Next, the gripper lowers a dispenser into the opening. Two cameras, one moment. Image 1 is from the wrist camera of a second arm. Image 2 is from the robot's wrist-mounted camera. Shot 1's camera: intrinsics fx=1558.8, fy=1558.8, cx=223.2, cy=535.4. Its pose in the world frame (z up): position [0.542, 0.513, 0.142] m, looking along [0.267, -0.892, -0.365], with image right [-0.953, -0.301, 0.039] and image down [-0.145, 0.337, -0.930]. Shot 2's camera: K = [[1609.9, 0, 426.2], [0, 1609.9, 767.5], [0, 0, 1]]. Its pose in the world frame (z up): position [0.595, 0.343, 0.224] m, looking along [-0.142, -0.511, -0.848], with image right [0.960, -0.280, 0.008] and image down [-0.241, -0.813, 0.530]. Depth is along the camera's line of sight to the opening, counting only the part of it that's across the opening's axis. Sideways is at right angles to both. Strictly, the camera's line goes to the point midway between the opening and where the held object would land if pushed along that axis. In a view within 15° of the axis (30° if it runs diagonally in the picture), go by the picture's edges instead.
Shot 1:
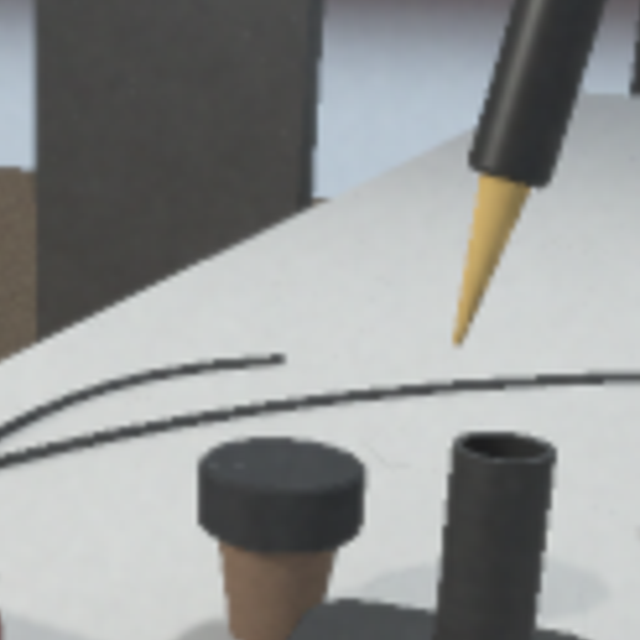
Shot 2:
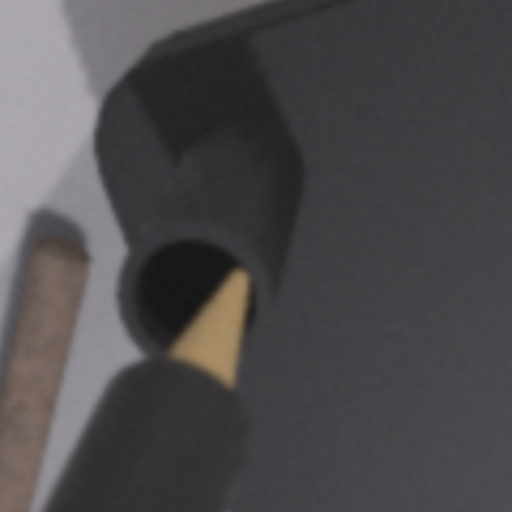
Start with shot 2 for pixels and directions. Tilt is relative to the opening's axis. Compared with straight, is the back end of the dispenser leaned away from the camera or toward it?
Away from the camera

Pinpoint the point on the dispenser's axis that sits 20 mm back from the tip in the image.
(184, 405)

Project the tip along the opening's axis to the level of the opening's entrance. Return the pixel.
(254, 235)

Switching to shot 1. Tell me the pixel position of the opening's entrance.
(504, 446)

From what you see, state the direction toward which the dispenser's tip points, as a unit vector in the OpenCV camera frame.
[-0.25, 0.93, 0.27]

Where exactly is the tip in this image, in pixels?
(456, 345)

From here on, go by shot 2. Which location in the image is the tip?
(240, 278)

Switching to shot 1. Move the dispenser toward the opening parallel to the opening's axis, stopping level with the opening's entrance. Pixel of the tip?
(446, 448)

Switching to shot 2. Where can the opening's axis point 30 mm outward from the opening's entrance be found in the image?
(149, 415)

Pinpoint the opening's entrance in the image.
(194, 301)

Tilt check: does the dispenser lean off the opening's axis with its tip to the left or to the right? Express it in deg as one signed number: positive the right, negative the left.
2

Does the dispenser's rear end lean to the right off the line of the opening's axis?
No

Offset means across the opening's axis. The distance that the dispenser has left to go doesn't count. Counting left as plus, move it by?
2.9 mm

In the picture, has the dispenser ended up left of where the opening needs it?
No

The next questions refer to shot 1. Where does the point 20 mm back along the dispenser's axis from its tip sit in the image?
(501, 195)

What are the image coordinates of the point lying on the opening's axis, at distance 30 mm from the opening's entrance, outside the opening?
(528, 225)

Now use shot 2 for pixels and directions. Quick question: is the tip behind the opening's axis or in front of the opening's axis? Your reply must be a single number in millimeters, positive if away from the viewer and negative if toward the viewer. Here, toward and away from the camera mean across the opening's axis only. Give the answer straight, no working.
-7.7

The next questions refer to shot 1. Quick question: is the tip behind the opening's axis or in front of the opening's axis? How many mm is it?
3.1 mm in front

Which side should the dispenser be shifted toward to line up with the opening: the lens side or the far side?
the far side
